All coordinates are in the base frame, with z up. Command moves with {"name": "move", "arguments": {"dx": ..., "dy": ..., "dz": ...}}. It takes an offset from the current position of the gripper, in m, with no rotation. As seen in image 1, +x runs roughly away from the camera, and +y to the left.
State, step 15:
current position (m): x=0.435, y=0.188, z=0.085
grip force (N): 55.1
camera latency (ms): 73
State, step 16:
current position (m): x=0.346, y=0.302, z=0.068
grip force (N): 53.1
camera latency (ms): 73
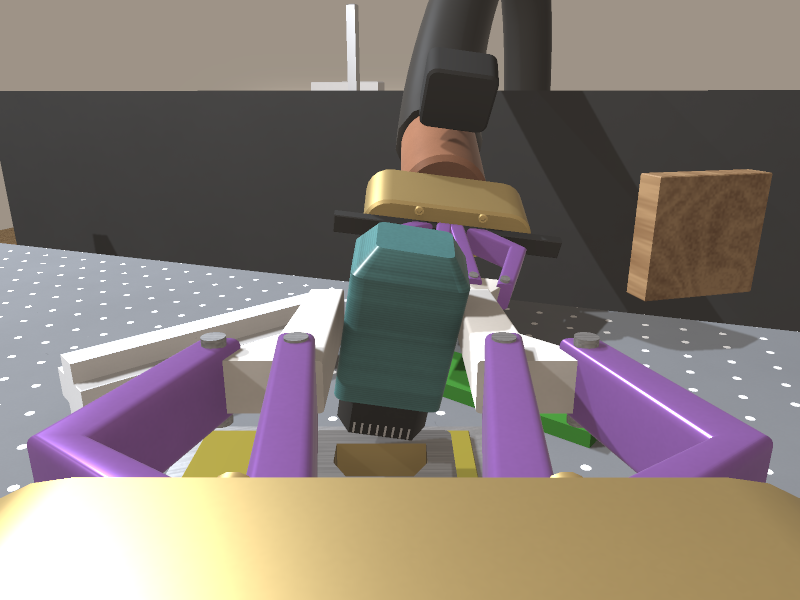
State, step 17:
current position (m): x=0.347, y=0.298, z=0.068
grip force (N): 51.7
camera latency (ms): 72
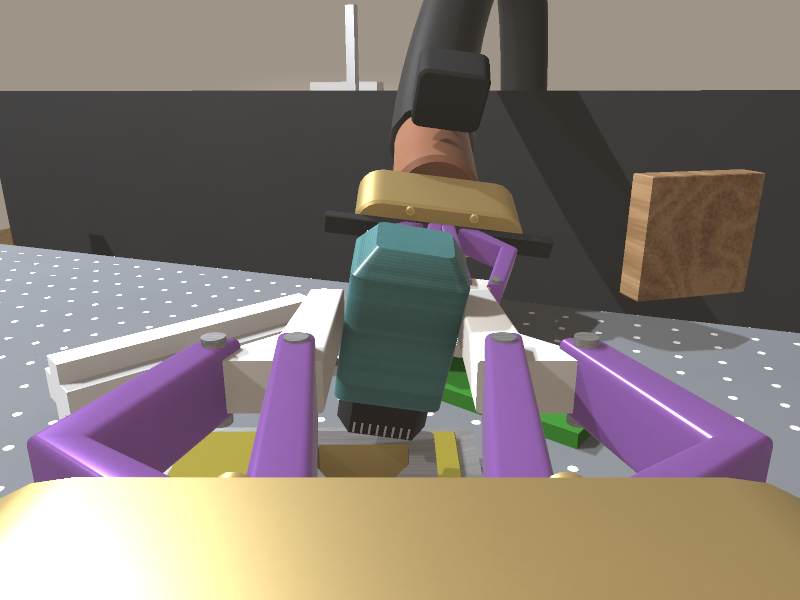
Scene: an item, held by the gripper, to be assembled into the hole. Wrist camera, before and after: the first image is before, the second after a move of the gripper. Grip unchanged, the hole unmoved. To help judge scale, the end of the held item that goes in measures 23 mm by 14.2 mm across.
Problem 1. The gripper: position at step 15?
x=0.435, y=0.188, z=0.085
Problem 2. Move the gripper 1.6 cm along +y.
{"name": "move", "arguments": {"dx": 0.000, "dy": 0.016, "dz": 0.000}}
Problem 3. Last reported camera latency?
72 ms
